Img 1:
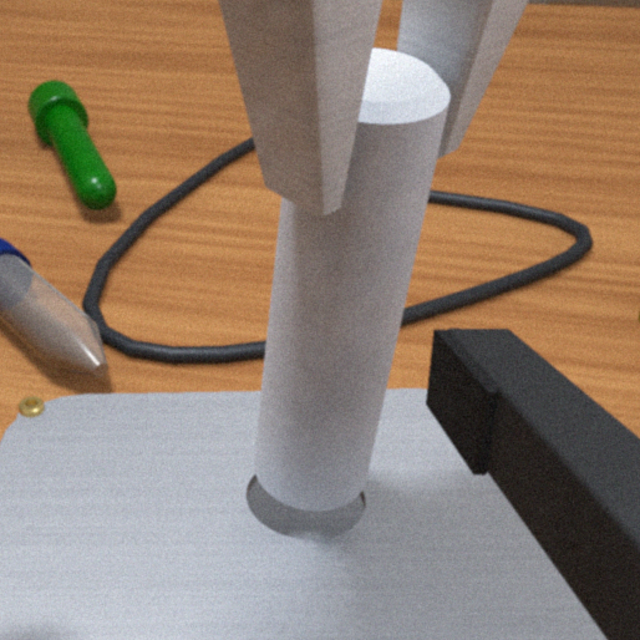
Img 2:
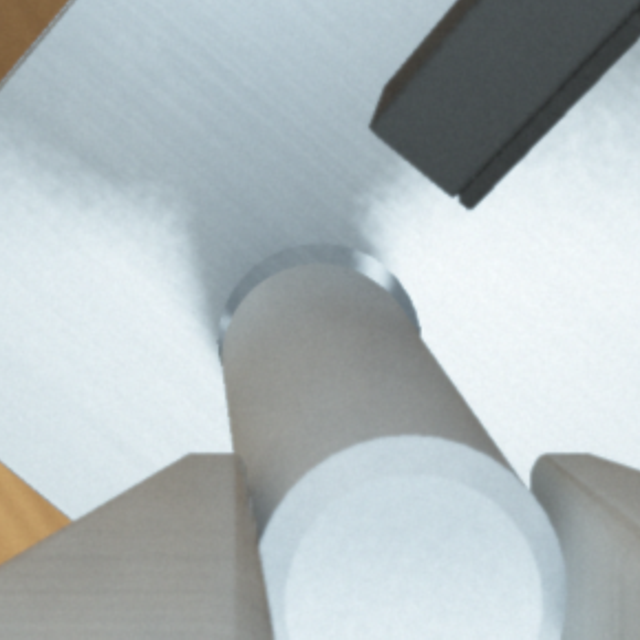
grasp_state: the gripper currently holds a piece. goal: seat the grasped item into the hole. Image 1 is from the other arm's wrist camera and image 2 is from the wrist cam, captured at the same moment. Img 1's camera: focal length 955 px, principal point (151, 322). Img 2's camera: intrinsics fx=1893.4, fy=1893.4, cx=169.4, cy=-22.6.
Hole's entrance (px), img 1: (305, 496)
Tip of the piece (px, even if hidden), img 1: (308, 474)
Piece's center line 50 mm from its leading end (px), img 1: (344, 251)
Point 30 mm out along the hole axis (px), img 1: (314, 365)
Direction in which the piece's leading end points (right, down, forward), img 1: [-0.01, 0.78, 0.63]
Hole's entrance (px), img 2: (319, 343)
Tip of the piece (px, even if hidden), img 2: (317, 357)
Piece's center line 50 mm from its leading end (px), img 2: (367, 483)
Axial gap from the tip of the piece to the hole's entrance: 5.3 mm
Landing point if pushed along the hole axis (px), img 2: (316, 342)
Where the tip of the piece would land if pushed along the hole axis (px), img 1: (307, 495)
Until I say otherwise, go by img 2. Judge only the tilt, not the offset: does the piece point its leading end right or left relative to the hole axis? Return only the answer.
Left
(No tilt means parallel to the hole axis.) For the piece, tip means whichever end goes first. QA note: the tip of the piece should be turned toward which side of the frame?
Right
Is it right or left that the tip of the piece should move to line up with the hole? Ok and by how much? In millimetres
Right, 0.4 mm
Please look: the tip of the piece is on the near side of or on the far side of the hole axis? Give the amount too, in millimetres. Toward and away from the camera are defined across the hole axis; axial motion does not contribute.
Near side, 0.1 mm
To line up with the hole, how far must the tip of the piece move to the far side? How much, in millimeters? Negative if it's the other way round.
0.1
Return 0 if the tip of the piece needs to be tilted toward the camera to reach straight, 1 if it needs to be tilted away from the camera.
0
